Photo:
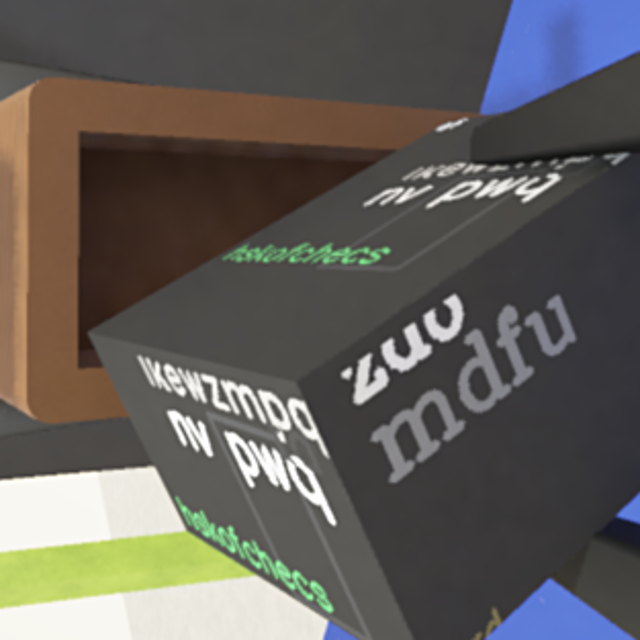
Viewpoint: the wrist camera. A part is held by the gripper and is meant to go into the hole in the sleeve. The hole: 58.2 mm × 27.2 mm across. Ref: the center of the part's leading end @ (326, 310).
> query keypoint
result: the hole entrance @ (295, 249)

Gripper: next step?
Turn the part 27.3 deg clockwise, as seen from its tail end. Move the part 7.4 mm toward the top of the picture and 2.4 mm nearer to the camera. Then slide it straight in.
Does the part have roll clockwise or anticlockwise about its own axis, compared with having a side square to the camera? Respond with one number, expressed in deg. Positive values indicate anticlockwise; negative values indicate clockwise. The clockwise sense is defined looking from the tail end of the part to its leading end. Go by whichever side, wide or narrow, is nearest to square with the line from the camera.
33.9
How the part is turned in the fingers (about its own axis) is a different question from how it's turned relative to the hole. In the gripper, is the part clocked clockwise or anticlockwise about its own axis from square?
Anticlockwise
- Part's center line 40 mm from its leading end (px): (586, 336)
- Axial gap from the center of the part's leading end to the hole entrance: 4.2 mm
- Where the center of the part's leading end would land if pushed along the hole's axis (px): (307, 307)
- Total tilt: 0.4 deg
